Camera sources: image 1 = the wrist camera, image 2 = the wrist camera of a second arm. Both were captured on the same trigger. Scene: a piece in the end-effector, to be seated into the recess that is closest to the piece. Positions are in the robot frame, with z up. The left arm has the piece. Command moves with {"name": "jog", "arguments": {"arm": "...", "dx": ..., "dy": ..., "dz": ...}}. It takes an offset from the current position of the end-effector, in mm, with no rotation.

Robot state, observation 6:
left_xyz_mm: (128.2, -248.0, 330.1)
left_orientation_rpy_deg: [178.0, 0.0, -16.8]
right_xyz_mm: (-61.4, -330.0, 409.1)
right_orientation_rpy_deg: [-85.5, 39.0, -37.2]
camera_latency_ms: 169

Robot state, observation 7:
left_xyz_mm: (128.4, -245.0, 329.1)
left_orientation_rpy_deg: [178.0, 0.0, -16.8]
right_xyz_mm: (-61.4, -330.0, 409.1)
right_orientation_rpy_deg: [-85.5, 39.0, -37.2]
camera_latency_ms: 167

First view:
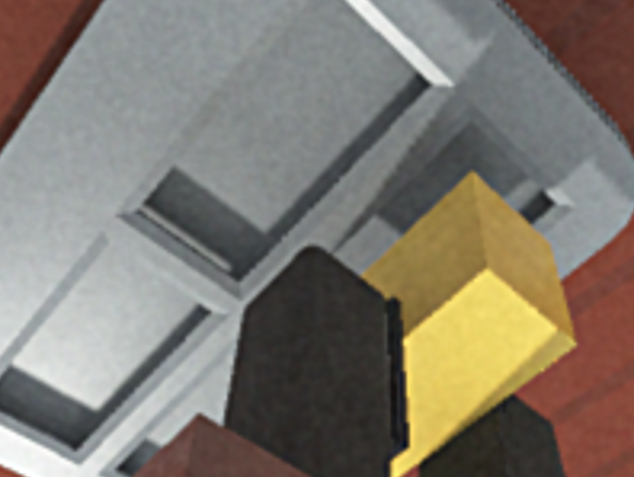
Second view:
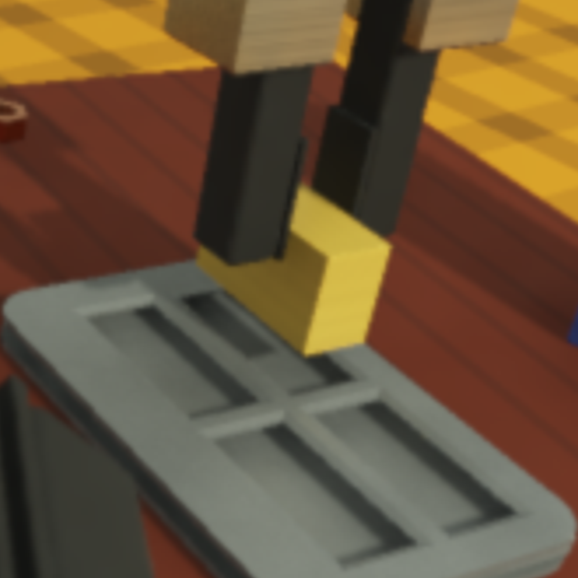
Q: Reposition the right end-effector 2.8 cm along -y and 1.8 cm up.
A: {"name": "jog", "arguments": {"arm": "right", "dx": 0.0, "dy": -28.0, "dz": 18.0}}
